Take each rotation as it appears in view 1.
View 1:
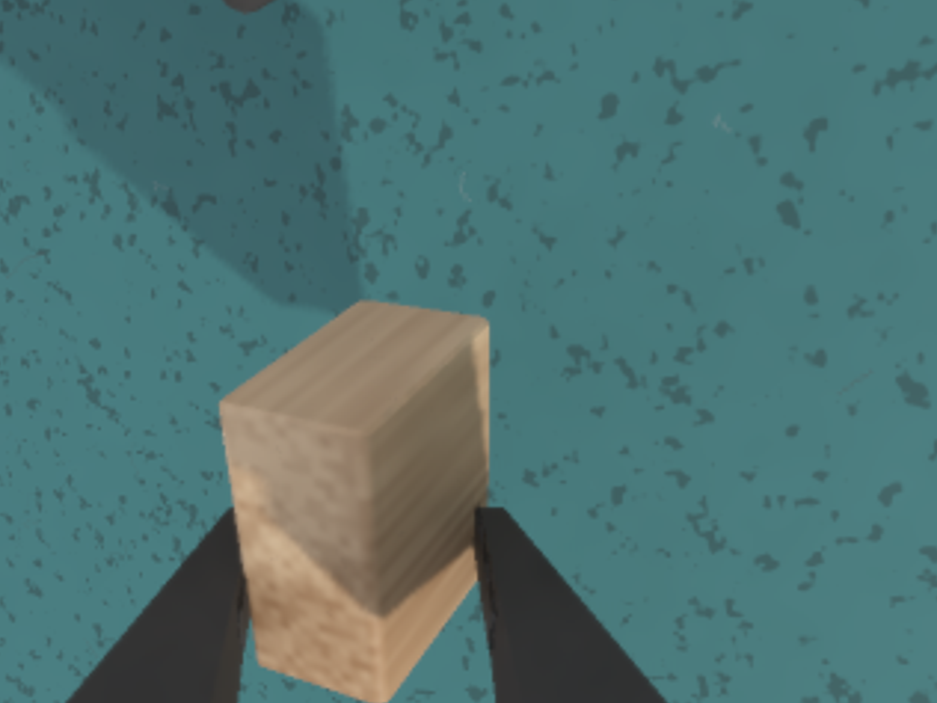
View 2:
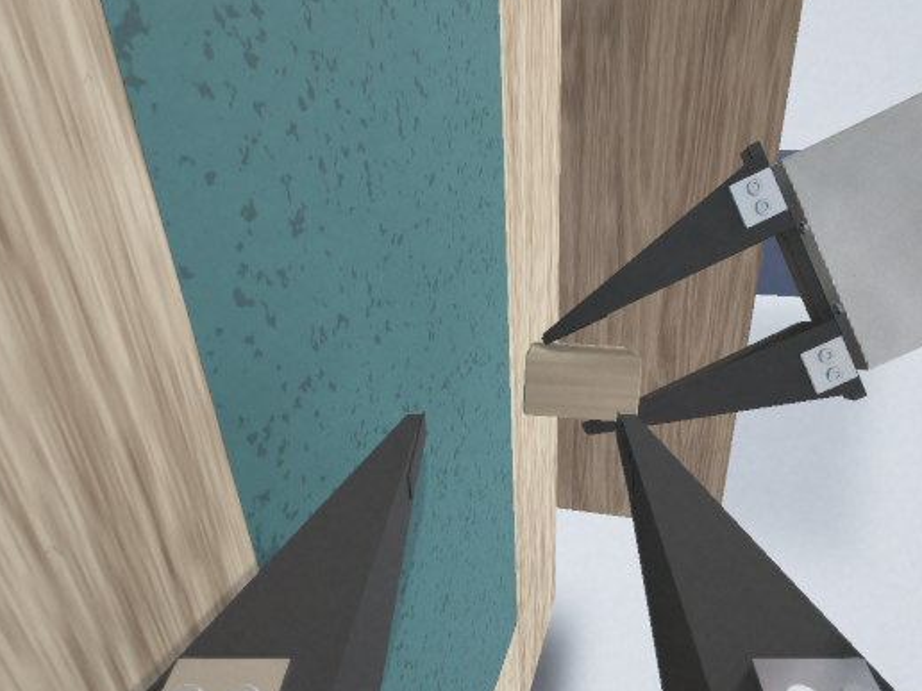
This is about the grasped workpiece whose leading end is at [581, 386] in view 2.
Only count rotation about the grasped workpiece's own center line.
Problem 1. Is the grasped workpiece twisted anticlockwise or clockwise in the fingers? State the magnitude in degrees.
29° clockwise
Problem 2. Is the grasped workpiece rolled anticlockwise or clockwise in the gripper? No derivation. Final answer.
Clockwise
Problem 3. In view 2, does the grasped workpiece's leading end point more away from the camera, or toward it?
Toward
